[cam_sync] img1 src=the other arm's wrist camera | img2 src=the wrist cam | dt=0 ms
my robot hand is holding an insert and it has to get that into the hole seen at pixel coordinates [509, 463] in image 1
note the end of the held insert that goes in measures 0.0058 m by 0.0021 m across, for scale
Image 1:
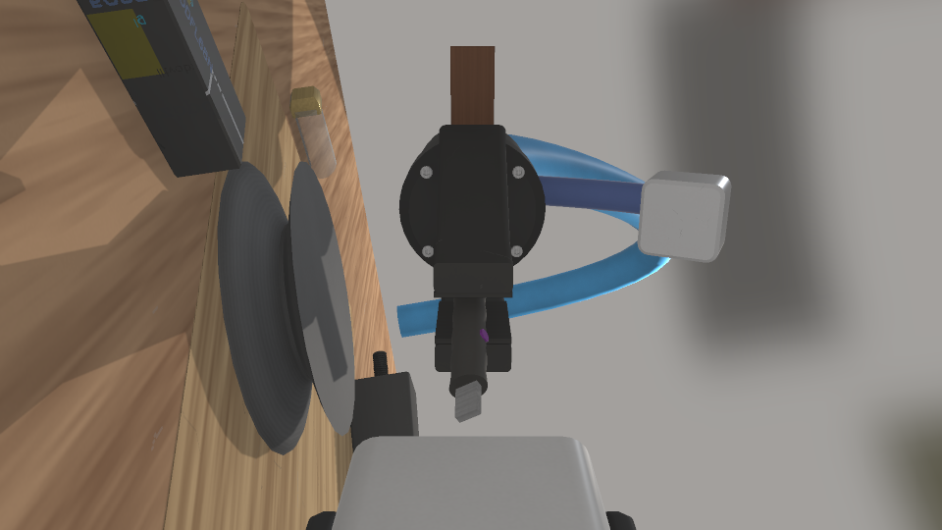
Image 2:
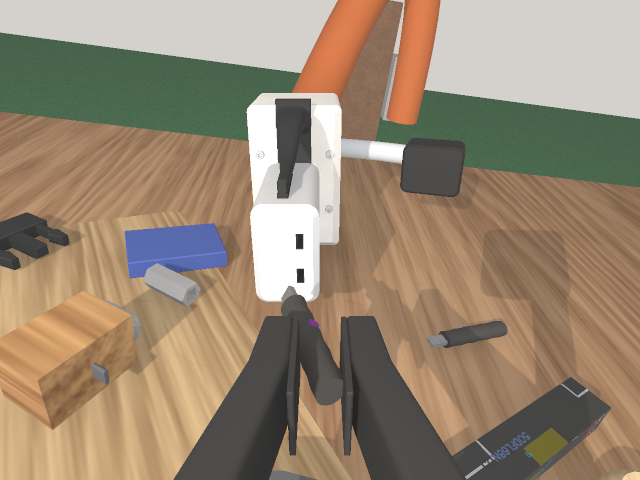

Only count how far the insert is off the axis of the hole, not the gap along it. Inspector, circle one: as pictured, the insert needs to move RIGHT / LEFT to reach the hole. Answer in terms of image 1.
Right
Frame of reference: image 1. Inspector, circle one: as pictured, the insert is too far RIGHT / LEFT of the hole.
Left
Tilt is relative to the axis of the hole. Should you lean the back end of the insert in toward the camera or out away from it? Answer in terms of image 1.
away
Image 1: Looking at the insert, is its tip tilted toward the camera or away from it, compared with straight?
away
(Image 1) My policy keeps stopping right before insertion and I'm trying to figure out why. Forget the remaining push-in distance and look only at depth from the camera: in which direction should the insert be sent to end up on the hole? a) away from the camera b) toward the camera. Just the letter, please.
b
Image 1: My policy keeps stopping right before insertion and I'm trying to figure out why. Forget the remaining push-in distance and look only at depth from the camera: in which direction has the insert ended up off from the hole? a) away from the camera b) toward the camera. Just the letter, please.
a
